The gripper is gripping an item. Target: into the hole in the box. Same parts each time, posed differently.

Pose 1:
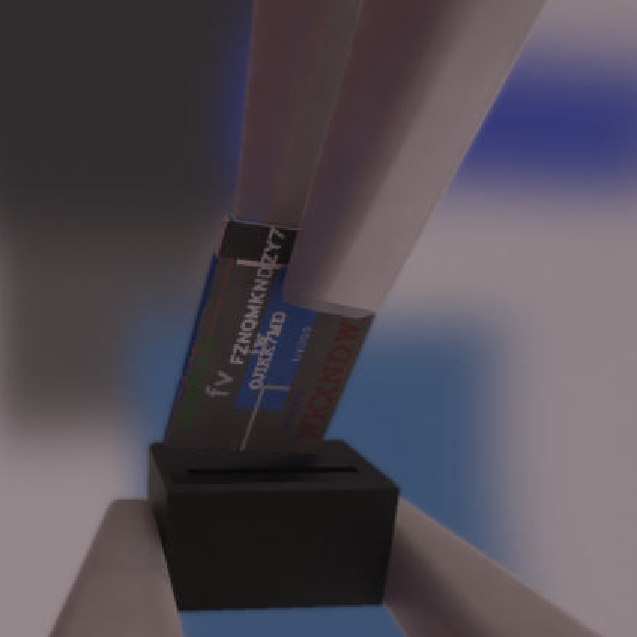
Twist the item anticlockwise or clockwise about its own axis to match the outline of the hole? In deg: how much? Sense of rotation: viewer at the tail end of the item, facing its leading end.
Clockwise, 9°
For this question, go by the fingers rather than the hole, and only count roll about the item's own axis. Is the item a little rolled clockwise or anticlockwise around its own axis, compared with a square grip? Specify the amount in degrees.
Clockwise, 10°
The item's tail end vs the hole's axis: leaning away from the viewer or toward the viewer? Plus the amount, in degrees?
Toward, 14°

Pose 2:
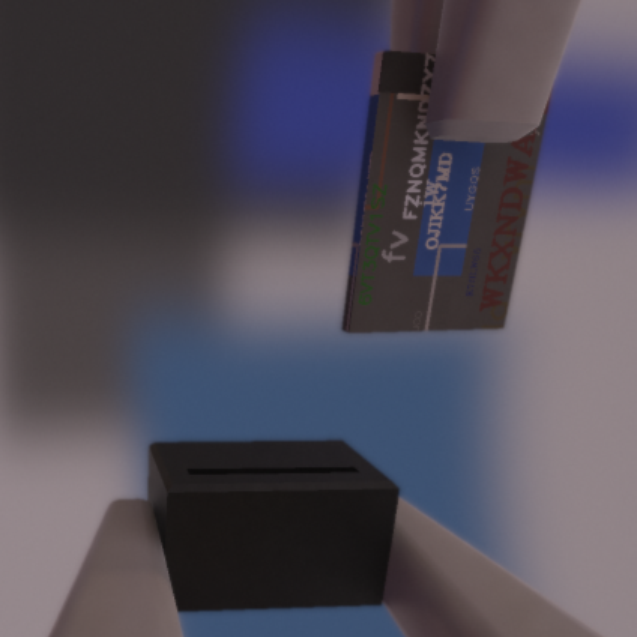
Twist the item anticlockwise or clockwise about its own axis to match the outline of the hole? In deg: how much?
Clockwise, 10°
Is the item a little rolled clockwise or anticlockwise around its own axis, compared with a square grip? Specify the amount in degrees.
Anticlockwise, 10°
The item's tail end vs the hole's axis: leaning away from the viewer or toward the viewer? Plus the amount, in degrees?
Toward, 1°

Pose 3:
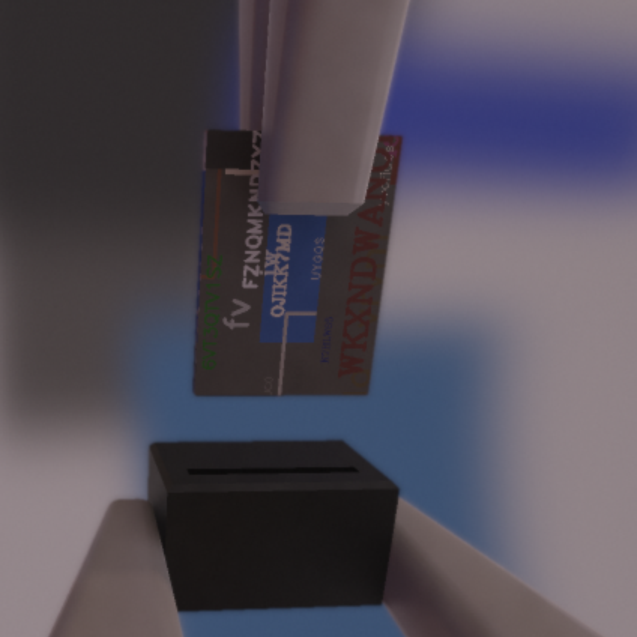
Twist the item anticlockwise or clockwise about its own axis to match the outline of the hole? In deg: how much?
0°
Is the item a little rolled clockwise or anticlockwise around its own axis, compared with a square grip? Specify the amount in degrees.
0°
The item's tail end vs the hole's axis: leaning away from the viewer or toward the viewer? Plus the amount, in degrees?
0°

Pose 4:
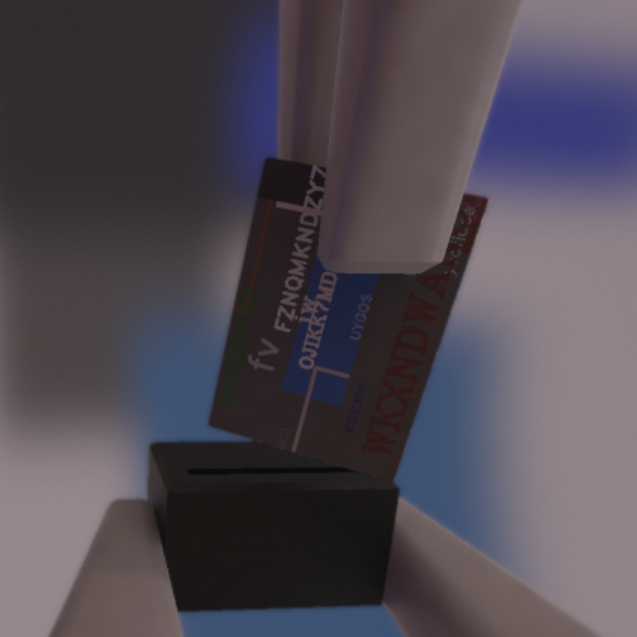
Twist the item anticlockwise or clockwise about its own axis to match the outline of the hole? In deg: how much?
Anticlockwise, 30°
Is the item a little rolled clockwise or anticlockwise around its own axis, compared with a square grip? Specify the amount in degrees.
Clockwise, 30°
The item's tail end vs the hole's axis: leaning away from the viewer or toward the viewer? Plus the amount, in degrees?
Toward, 2°

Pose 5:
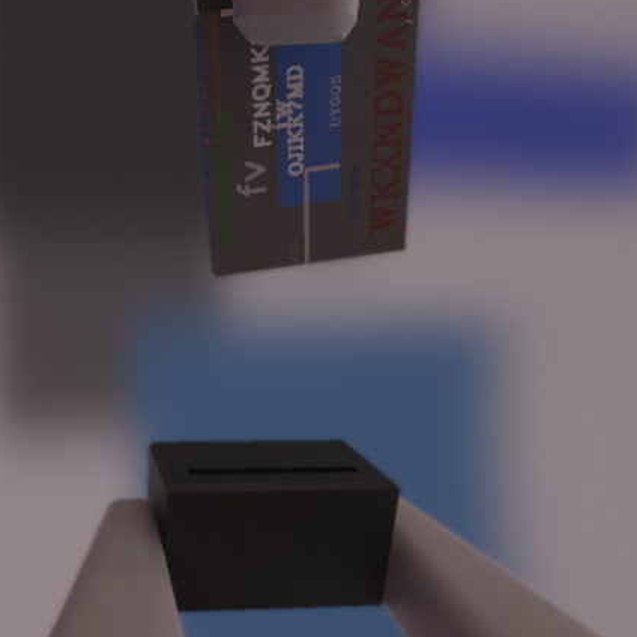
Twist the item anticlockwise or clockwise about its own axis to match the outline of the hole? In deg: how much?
Anticlockwise, 1°
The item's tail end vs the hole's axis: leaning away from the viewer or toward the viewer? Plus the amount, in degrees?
Toward, 10°

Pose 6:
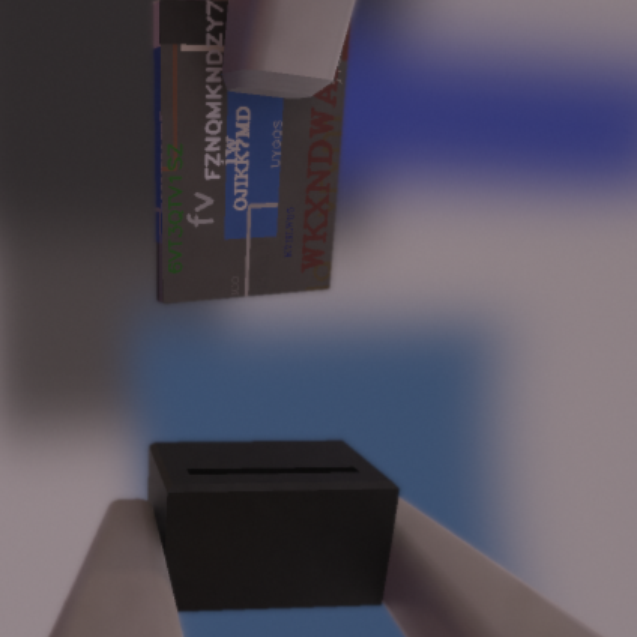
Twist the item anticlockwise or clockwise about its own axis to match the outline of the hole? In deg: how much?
Clockwise, 14°
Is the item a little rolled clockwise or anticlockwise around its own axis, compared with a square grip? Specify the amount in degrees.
Clockwise, 3°
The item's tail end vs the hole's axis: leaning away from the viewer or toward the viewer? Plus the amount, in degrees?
Toward, 3°

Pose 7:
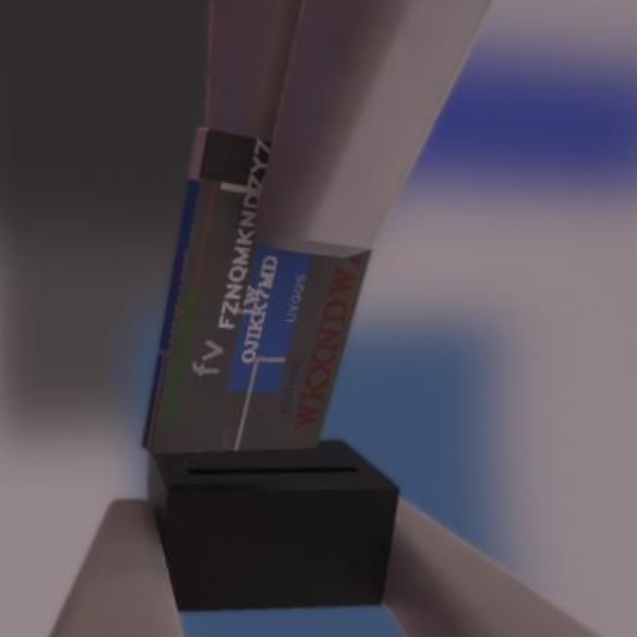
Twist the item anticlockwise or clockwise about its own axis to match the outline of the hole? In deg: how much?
Clockwise, 23°
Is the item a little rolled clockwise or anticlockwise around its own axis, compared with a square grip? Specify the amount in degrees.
0°
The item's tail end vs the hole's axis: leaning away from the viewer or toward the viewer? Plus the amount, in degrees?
Toward, 1°

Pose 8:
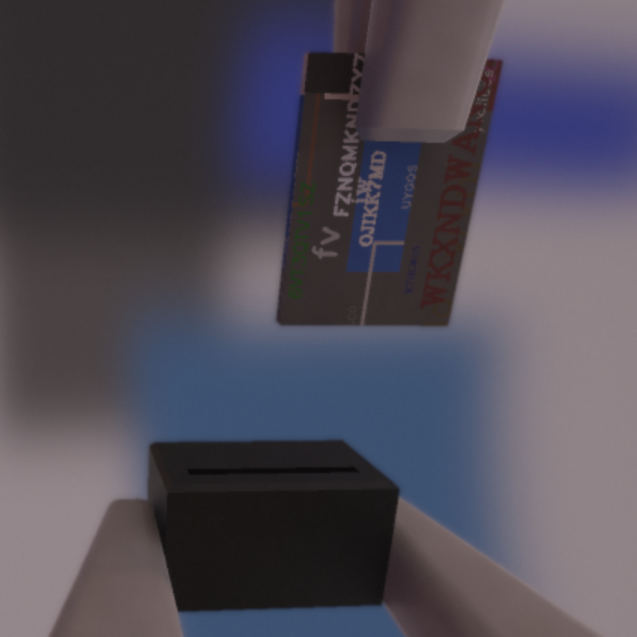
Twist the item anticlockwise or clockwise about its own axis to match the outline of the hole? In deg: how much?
0°
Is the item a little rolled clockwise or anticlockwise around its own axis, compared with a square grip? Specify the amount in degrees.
0°
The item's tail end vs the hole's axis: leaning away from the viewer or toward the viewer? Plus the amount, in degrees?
Toward, 4°
